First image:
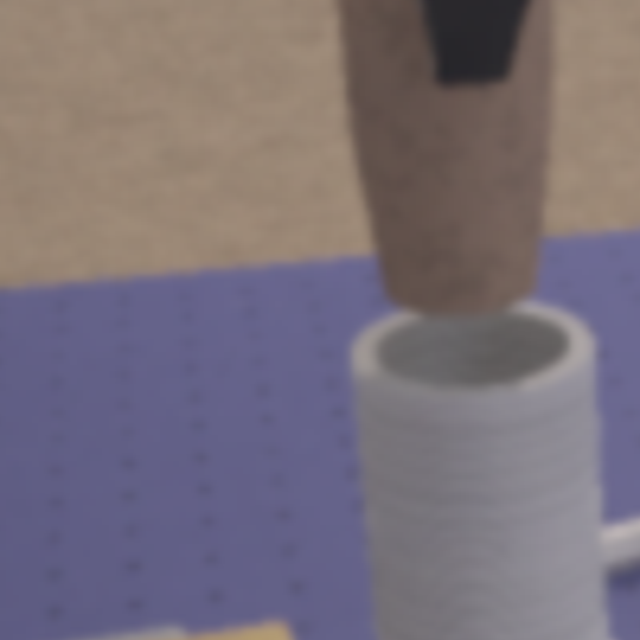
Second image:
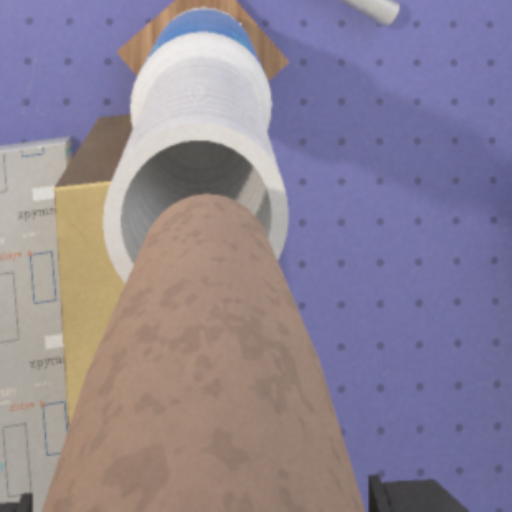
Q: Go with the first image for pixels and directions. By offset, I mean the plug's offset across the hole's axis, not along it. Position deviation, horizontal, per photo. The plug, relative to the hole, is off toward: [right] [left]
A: Left
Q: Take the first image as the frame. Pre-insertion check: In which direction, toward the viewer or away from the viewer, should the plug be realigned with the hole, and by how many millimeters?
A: Away from the viewer, 1.7 mm
